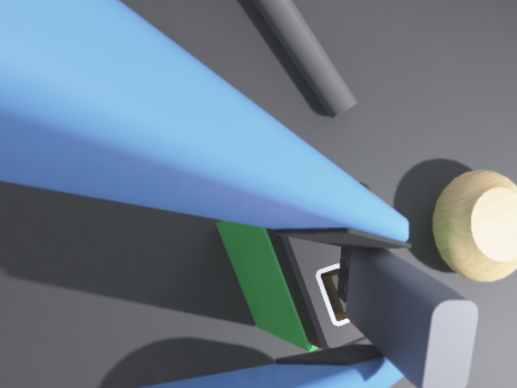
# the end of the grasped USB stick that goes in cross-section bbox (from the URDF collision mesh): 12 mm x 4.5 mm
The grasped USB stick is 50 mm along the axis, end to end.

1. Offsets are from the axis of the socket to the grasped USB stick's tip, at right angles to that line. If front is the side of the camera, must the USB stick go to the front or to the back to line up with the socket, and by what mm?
To the back, 2 mm.
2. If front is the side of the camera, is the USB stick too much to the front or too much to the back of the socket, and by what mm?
Too much to the front, 2 mm.
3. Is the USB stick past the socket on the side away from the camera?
No
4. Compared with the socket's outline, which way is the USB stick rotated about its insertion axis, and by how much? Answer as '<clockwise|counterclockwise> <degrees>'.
clockwise 20
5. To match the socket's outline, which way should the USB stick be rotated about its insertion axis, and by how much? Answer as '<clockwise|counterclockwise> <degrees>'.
counterclockwise 20
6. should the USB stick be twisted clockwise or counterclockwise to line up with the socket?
counterclockwise
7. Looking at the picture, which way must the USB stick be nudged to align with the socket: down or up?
Down
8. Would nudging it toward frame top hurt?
Yes
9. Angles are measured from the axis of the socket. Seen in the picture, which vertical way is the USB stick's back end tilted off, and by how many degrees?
Down, 14°
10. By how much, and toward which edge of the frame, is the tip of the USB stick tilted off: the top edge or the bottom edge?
14° toward the top edge
